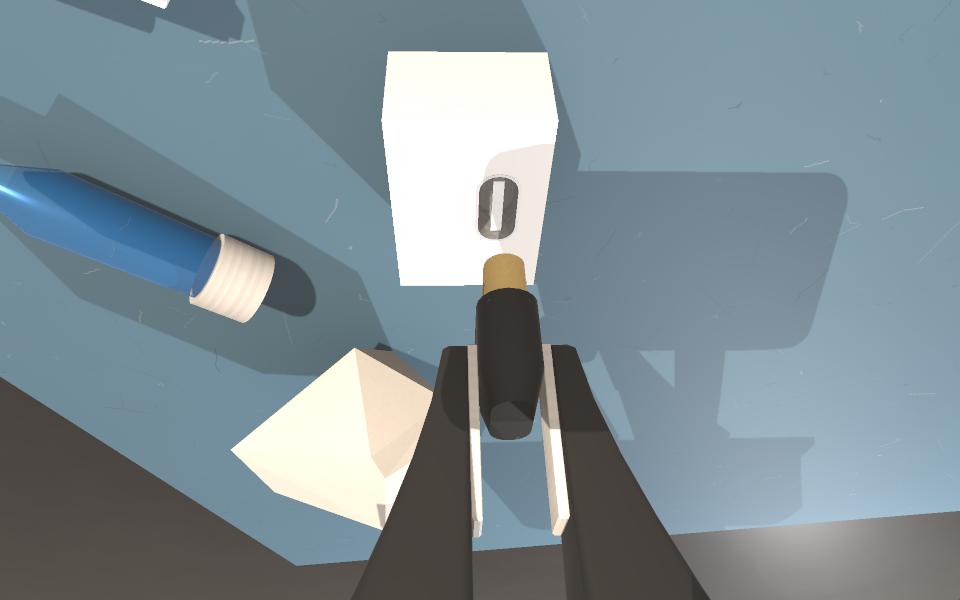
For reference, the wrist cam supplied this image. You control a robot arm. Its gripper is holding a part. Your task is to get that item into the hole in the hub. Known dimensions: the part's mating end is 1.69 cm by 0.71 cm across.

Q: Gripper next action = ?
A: It's lined up and straight, so guide it straight in.

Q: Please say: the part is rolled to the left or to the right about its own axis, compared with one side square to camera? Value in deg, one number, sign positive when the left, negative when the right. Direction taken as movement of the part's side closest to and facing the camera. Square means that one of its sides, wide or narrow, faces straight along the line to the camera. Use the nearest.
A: -6

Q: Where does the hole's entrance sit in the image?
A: [497, 209]

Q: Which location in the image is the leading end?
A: [502, 283]

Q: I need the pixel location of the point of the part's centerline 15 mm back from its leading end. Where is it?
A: [507, 354]

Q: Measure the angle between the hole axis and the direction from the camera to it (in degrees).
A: 46

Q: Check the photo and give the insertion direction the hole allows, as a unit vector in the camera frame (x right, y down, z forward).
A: [-0.03, -0.80, 0.60]

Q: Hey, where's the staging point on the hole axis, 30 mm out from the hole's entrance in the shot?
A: [505, 338]

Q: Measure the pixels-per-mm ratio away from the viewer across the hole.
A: 3.6

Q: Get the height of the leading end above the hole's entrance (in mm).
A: 18

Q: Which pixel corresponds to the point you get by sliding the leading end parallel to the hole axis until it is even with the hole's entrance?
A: [497, 210]
